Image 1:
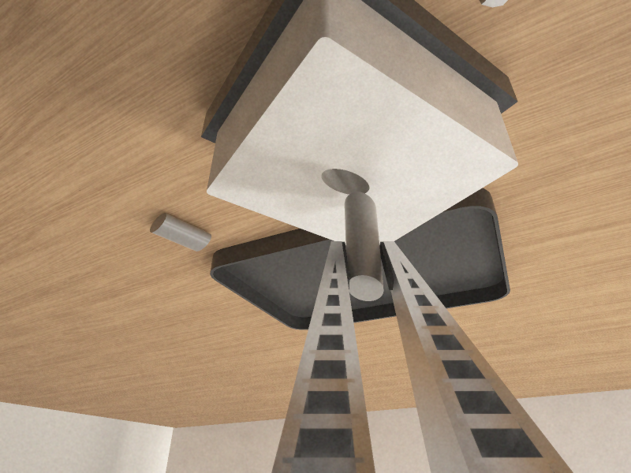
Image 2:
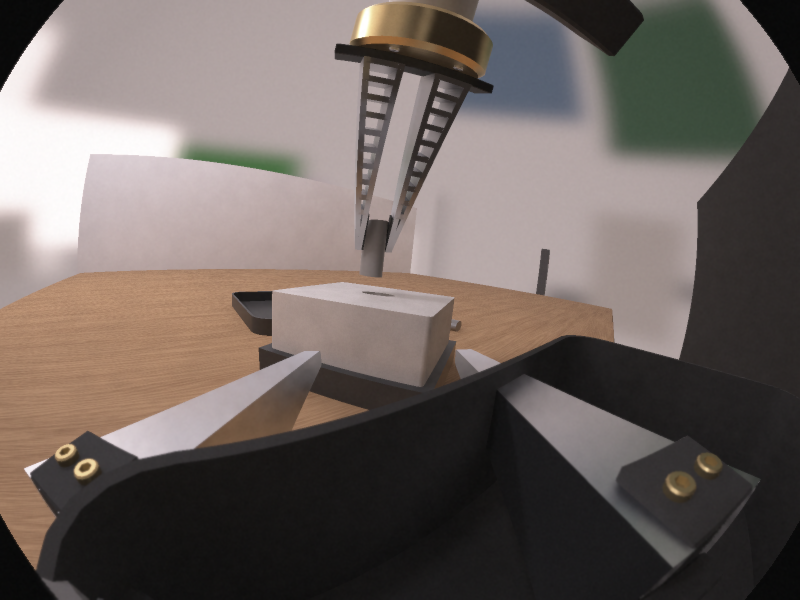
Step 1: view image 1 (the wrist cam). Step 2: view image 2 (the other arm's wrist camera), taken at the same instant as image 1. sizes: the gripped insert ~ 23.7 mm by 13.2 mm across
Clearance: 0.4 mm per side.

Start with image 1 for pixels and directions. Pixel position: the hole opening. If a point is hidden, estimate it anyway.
[345, 182]
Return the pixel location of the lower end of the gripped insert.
[360, 208]
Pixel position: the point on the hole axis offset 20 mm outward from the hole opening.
[347, 220]
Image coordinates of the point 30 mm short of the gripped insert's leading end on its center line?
[364, 270]
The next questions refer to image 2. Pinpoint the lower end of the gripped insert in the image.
[370, 275]
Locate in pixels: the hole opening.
[378, 293]
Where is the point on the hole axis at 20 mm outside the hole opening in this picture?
[380, 265]
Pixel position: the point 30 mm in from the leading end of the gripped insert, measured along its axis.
[374, 232]
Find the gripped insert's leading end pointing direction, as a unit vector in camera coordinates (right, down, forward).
[-0.11, 0.98, 0.16]
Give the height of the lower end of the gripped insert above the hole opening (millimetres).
12.1 mm
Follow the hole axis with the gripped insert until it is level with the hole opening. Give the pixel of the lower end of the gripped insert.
[368, 292]
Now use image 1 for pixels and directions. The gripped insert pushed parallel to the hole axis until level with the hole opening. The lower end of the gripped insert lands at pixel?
[359, 186]
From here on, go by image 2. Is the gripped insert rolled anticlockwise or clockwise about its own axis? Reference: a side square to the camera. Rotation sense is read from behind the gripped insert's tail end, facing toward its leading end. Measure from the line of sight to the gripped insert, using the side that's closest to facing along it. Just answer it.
Anticlockwise
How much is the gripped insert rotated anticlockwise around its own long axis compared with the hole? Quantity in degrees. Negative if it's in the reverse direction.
-39
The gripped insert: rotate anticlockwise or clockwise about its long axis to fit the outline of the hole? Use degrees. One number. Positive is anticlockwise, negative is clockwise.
39
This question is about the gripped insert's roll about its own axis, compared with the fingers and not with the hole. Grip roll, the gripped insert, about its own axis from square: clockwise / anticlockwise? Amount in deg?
Anticlockwise, 16 degrees
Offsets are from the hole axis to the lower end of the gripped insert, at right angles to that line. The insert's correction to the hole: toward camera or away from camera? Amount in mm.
Toward camera, 1.4 mm.
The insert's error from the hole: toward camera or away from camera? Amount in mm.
Away from camera, 1.4 mm.
